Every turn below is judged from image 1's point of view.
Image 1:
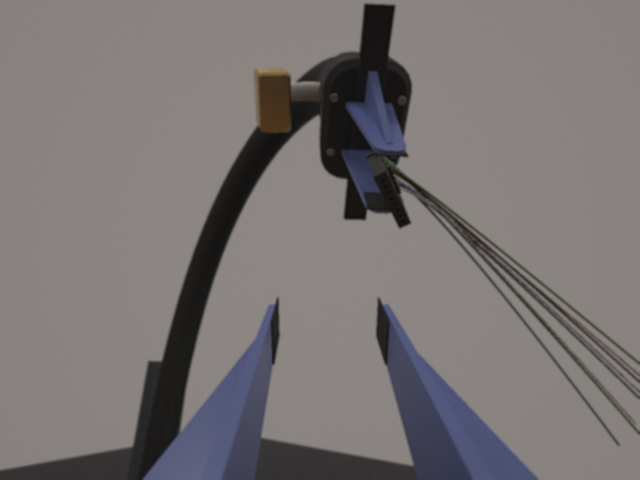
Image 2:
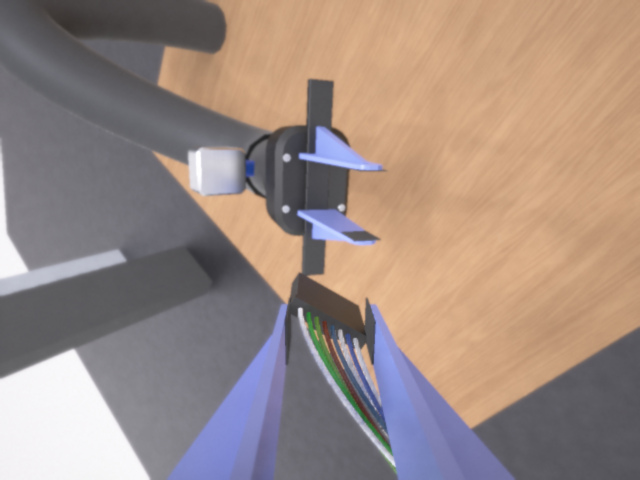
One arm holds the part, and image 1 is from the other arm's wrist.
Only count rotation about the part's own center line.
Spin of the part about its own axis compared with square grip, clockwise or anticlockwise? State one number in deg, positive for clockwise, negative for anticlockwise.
-32
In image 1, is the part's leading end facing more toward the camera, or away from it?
Toward
